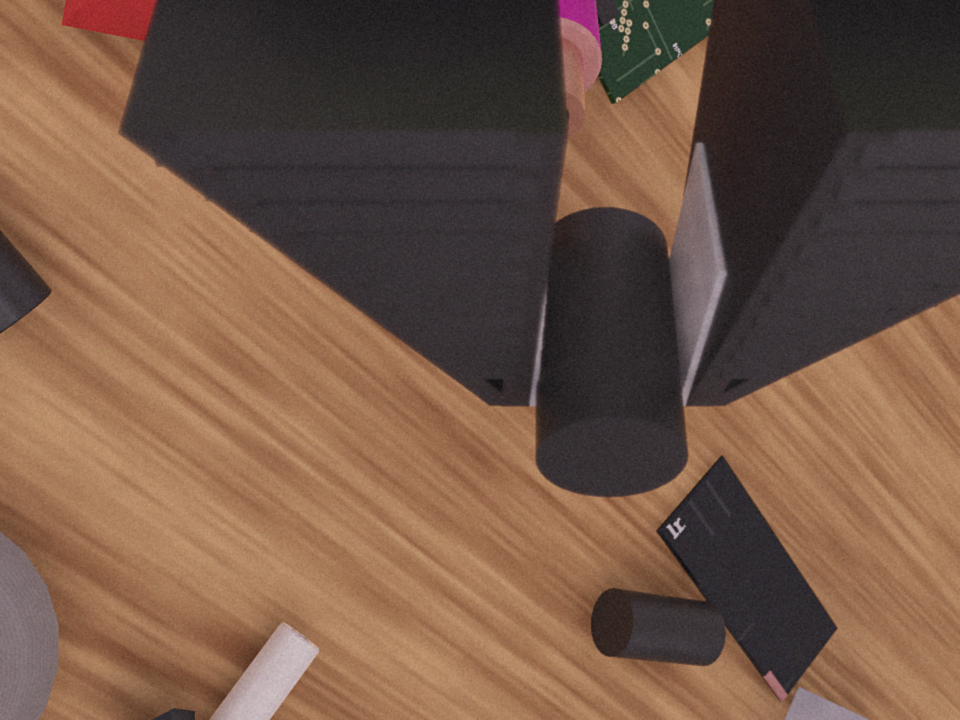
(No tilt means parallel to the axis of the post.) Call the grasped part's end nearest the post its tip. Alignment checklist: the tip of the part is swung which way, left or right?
right
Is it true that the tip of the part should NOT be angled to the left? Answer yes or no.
no
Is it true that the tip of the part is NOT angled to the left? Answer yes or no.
yes
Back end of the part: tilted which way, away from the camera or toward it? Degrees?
Toward the camera, 2°
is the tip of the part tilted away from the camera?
yes
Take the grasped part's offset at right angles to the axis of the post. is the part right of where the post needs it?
yes
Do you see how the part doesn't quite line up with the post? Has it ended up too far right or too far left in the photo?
It's ended up too far right.
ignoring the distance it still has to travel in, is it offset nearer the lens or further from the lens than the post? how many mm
nearer the lens, 8.6 mm
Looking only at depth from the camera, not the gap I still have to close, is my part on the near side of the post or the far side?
It's on the near side.
